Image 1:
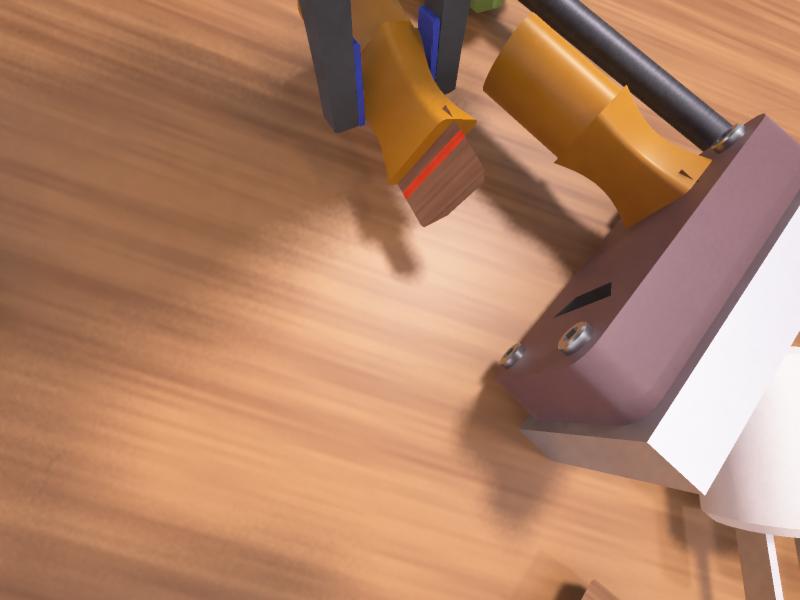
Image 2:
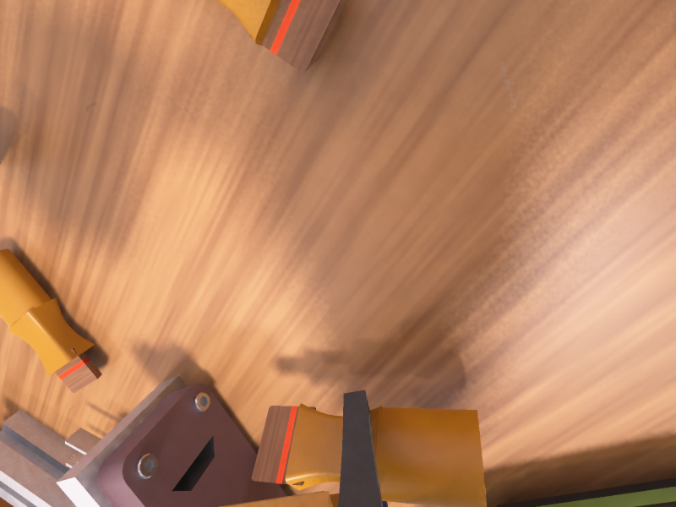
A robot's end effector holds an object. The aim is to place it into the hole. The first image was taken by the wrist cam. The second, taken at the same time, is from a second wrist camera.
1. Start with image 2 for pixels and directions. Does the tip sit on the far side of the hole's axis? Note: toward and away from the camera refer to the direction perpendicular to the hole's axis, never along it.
no

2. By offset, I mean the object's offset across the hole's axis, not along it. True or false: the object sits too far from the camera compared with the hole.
False

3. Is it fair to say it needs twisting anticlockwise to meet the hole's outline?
No

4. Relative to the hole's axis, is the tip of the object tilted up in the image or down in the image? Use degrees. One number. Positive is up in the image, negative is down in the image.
14

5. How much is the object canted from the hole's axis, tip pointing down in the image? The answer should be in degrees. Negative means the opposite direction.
-14

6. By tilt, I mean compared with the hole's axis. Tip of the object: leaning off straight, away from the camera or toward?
Toward

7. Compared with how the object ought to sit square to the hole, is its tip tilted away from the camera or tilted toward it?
Toward it
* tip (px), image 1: (458, 200)
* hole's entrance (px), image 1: (585, 299)
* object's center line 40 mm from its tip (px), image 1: (355, 24)
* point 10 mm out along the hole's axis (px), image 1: (542, 260)
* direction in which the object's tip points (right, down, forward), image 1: [0.47, 0.87, -0.17]
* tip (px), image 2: (264, 443)
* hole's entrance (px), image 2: (198, 467)
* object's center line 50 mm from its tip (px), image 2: (476, 457)
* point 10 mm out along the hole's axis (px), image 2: (223, 461)
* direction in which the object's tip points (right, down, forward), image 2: [-0.95, 0.10, 0.31]
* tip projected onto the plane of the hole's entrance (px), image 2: (191, 461)
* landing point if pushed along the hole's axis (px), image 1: (578, 310)
